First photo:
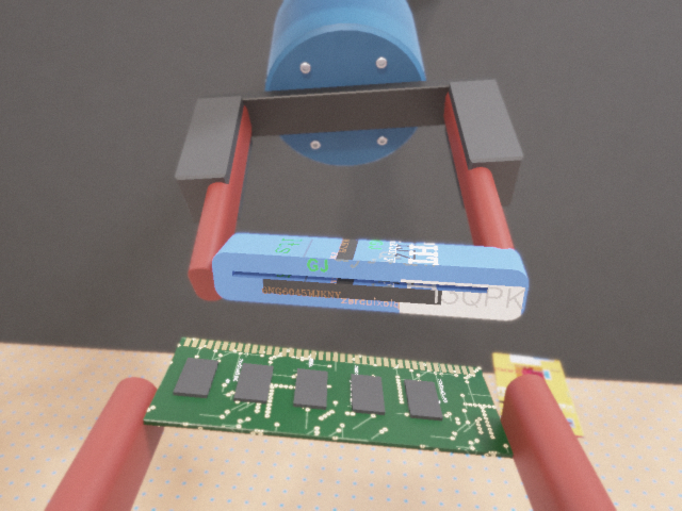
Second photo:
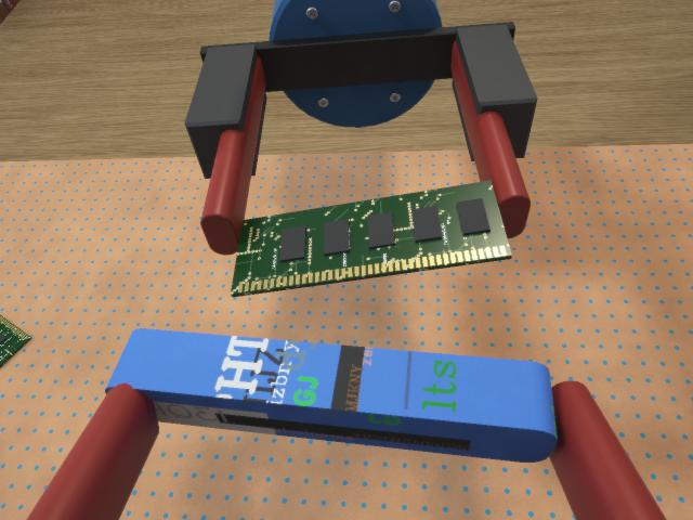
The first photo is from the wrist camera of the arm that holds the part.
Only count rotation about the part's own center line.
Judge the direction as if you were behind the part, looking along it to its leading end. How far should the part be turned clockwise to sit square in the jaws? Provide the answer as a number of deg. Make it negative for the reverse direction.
-8

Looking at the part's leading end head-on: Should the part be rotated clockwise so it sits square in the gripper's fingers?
yes

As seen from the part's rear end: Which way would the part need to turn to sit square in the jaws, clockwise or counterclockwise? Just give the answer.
counterclockwise

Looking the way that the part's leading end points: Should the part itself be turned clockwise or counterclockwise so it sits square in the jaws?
counterclockwise
